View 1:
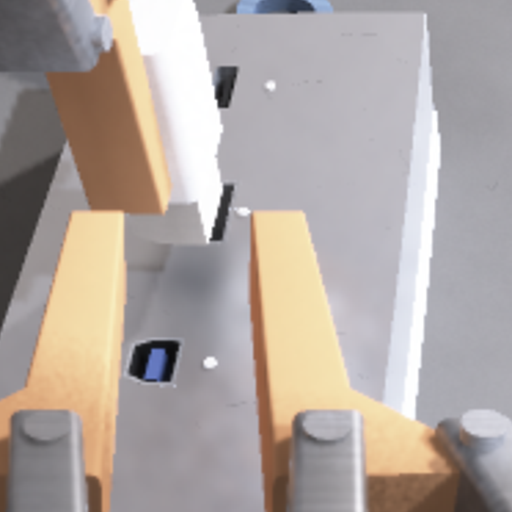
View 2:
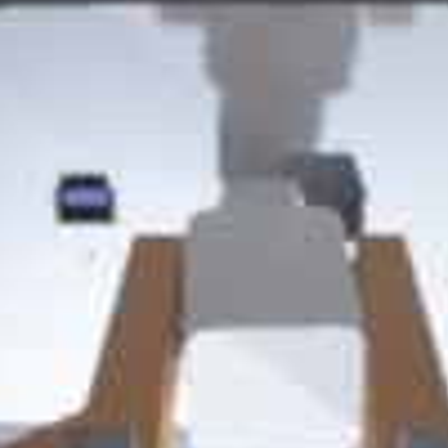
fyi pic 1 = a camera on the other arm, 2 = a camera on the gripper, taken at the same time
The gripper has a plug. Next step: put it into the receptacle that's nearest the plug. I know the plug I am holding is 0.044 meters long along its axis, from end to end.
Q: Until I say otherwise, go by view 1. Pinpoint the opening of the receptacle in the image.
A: [191, 211]
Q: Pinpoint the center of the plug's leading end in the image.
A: [177, 217]
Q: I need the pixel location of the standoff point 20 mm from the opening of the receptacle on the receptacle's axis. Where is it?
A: [170, 133]
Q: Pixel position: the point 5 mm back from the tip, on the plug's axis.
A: [172, 196]
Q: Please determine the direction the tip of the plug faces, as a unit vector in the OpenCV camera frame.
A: [0.18, 0.67, 0.72]
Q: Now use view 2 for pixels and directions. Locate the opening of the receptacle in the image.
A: [318, 197]
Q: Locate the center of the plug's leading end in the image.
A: [260, 224]
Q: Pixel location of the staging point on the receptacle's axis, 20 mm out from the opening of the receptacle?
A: [323, 260]
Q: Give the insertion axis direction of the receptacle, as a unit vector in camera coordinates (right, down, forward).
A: [0.00, -0.50, 0.87]
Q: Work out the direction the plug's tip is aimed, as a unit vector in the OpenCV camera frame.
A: [-0.04, -0.49, 0.87]
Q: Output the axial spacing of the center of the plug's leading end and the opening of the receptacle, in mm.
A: 8
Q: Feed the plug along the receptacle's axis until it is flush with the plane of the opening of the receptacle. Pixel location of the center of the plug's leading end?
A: [260, 201]
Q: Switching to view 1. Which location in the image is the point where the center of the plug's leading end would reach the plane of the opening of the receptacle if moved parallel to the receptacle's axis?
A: [185, 246]
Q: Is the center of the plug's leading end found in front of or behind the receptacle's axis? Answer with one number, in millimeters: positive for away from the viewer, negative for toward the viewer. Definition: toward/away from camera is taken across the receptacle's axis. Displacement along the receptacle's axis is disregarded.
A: -8
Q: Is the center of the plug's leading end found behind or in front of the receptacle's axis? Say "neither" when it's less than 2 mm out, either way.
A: In front
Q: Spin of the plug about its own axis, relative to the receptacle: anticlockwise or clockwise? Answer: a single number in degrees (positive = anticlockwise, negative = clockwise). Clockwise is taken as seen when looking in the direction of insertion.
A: 0.0
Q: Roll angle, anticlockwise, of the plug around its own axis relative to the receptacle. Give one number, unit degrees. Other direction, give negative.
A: 0.0
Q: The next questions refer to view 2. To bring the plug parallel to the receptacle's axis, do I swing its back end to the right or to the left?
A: Left
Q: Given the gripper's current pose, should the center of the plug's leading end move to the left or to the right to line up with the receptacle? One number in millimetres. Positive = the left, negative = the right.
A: -8
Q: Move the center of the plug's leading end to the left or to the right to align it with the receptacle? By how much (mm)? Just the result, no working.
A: 8 mm right
